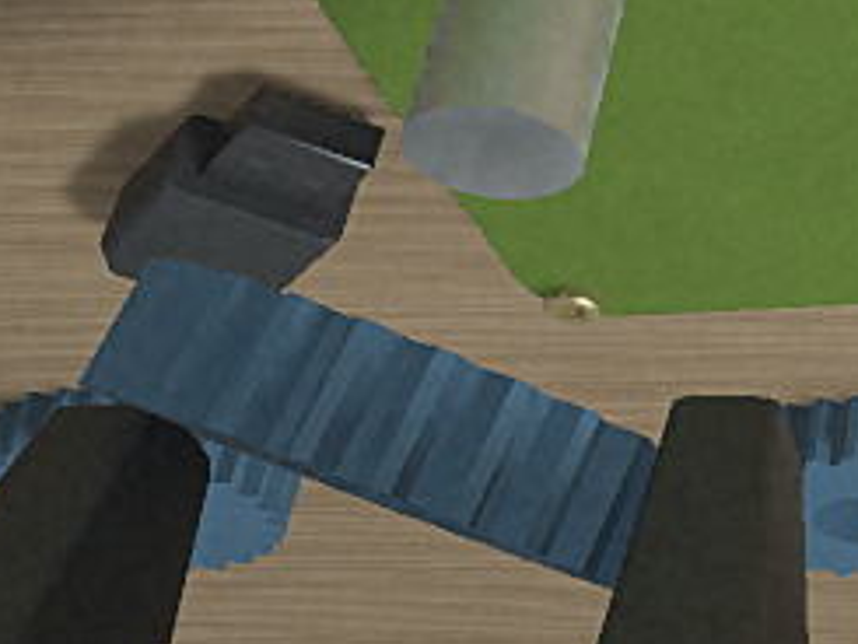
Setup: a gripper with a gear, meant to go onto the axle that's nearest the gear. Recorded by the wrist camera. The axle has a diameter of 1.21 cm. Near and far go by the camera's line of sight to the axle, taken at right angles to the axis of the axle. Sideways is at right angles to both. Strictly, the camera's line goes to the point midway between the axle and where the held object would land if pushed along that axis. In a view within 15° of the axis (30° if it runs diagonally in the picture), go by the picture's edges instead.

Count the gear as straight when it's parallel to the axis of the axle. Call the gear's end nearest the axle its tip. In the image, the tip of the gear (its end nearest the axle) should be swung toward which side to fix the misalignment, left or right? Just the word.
left
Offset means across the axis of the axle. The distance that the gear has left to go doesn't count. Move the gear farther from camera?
Yes
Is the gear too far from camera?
No
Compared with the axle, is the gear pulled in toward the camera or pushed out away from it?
Pulled in
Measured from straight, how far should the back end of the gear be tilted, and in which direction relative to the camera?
20°, toward the camera
